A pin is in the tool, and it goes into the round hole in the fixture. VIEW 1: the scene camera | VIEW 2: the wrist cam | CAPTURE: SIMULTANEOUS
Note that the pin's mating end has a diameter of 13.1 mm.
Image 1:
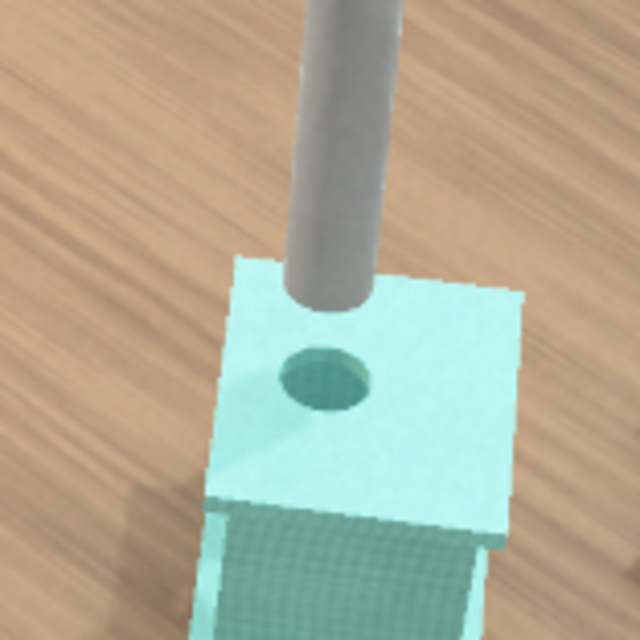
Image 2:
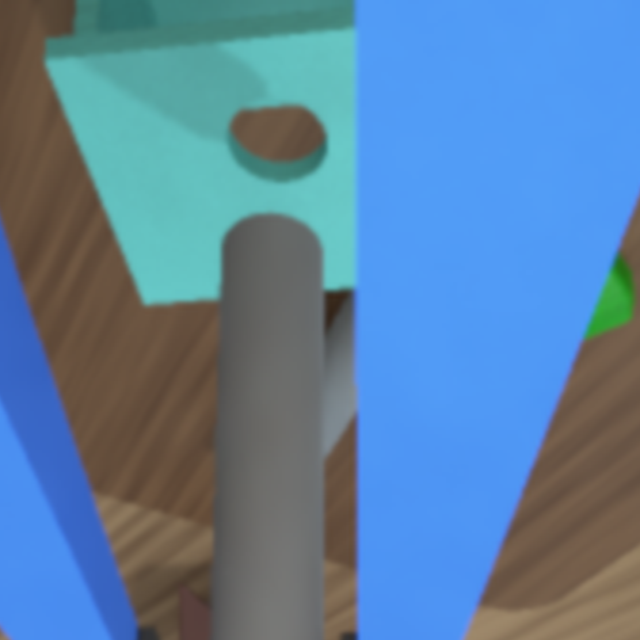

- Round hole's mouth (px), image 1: (325, 378)
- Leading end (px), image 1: (328, 282)
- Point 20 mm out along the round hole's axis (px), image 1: (339, 280)
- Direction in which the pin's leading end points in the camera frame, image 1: [0.01, 0.75, 0.67]
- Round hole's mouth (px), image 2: (277, 141)
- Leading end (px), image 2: (272, 253)
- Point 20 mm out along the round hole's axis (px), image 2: (273, 267)
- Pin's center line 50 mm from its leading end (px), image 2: (267, 600)
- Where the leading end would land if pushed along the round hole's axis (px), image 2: (276, 132)
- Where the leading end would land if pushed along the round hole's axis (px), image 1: (315, 377)
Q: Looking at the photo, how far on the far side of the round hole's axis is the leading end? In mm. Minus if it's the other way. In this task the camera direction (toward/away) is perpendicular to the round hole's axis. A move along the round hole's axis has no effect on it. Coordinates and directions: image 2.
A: -1.5
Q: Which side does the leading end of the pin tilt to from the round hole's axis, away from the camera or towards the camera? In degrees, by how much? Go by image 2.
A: Away, 1.8°
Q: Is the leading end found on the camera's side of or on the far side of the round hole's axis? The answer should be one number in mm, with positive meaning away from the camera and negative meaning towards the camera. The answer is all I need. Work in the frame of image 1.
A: 0.1
